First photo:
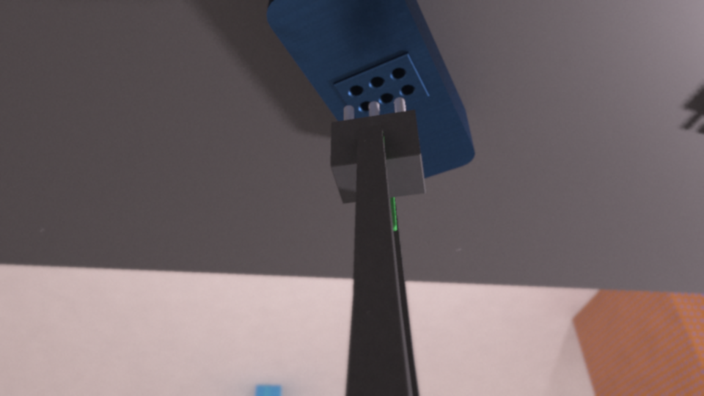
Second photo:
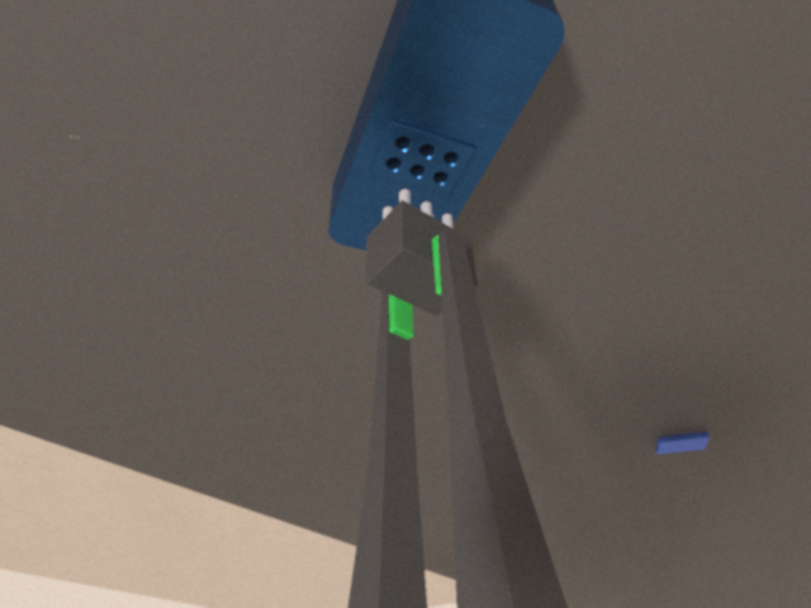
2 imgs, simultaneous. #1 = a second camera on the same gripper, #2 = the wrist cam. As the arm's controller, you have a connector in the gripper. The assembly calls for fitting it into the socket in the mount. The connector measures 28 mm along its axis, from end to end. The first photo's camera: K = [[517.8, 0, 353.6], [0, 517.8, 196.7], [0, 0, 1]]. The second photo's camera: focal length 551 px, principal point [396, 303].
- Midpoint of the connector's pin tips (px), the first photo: [375, 114]
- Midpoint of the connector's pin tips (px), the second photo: [418, 214]
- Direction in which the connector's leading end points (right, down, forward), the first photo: [-0.01, -0.77, 0.64]
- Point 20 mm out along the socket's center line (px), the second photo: [425, 204]
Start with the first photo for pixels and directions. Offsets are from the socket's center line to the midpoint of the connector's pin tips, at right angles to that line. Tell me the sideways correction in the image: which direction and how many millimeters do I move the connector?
Right, 3 mm
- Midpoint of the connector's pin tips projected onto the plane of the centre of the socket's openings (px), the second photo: [416, 176]
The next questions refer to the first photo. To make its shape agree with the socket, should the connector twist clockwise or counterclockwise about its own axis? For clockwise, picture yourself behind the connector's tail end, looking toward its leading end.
Counterclockwise
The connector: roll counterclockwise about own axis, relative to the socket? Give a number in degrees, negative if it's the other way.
-16
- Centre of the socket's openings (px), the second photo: [422, 161]
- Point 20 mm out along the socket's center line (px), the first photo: [384, 131]
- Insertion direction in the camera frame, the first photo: [-0.01, -0.78, 0.63]
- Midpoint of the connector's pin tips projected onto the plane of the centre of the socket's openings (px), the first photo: [373, 79]
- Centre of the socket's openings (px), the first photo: [381, 91]
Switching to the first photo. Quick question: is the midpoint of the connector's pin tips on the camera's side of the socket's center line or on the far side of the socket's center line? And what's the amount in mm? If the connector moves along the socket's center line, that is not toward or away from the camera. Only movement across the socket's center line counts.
5 mm to the camera's side
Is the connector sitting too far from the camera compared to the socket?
No
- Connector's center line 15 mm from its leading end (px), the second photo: [419, 250]
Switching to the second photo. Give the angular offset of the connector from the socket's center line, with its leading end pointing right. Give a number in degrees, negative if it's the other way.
0
